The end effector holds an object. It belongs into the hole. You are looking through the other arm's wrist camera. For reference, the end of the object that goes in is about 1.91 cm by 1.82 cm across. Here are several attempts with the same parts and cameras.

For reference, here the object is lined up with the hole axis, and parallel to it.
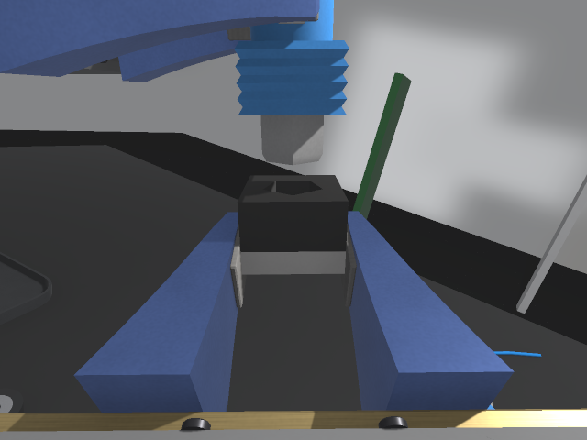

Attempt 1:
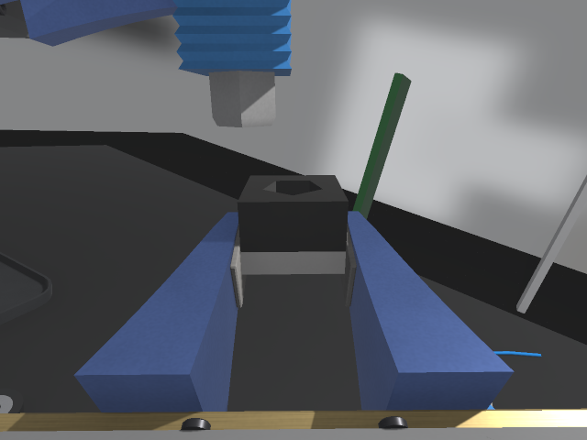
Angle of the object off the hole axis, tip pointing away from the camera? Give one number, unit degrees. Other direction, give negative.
-1

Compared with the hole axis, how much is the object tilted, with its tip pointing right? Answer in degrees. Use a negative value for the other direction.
0

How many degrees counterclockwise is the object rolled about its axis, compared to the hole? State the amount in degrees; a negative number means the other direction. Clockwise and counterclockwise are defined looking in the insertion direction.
1

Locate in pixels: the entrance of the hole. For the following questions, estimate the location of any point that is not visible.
[292, 186]

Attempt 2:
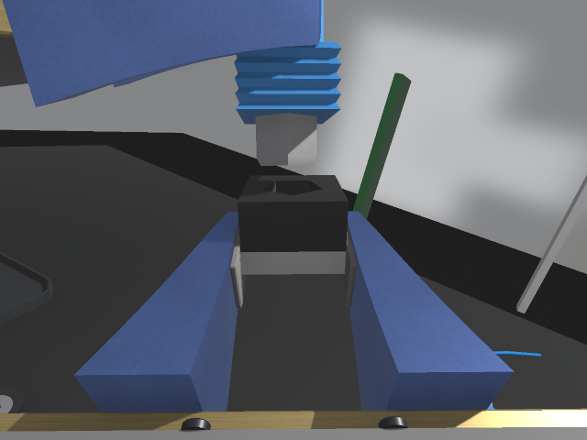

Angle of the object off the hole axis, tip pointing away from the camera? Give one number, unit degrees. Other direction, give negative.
-12

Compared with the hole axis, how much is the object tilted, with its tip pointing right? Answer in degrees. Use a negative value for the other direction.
0

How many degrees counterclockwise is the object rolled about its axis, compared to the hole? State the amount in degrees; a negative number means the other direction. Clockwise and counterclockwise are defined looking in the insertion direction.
4

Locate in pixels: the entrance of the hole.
[292, 186]
